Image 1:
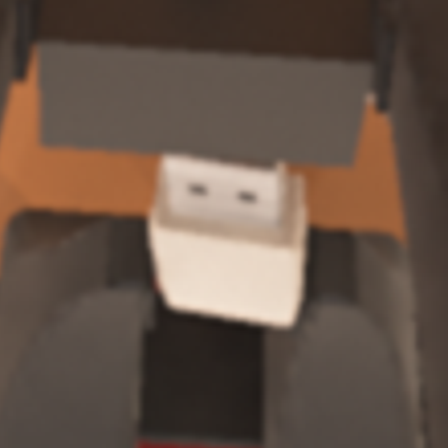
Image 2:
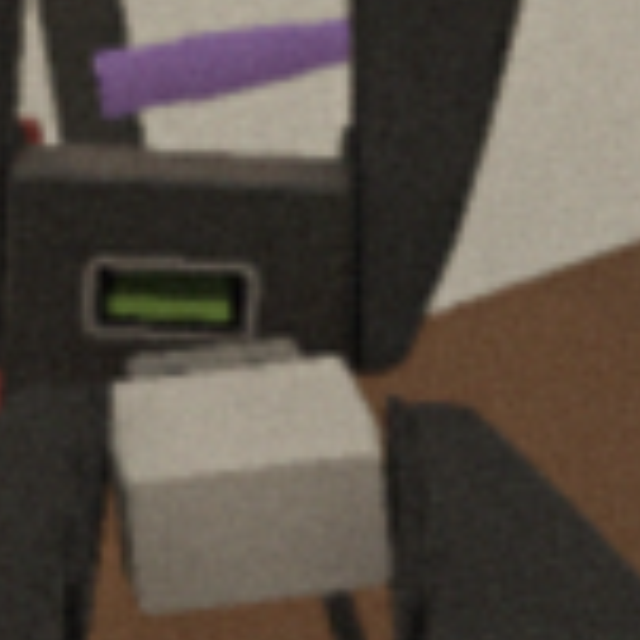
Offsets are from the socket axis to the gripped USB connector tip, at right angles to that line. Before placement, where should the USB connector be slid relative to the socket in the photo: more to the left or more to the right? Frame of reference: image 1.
It should be slid more to the left.
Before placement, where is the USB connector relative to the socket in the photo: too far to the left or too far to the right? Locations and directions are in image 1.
It's too far to the right.
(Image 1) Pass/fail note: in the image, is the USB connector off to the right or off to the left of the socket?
Off to the right
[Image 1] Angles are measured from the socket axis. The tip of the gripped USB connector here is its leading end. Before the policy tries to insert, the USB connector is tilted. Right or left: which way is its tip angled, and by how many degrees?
Left, 6 degrees
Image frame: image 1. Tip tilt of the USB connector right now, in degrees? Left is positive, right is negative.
+6°
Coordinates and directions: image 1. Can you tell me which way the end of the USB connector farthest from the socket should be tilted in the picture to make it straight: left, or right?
Left
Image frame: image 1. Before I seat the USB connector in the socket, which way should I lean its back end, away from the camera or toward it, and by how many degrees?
Toward the camera, by 2 degrees.
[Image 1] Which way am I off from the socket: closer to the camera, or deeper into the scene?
Deeper into the scene.
